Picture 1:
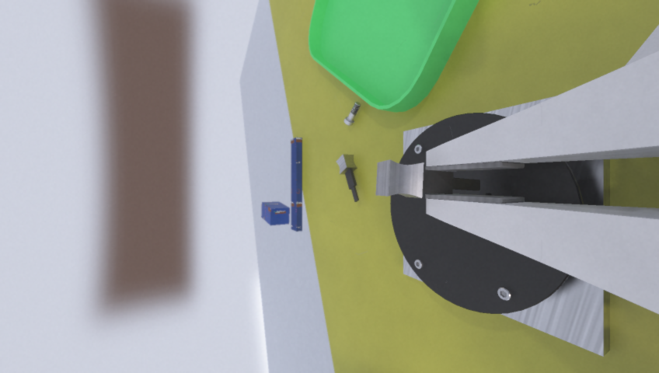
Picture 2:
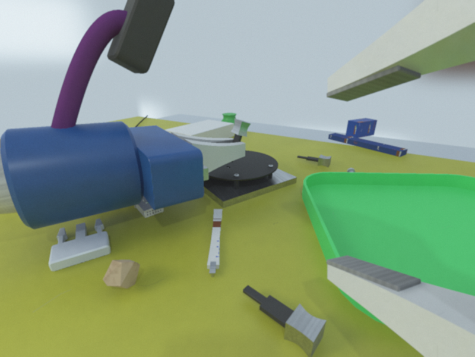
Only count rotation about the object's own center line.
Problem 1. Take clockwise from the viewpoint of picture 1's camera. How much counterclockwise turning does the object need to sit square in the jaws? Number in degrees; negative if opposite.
-1
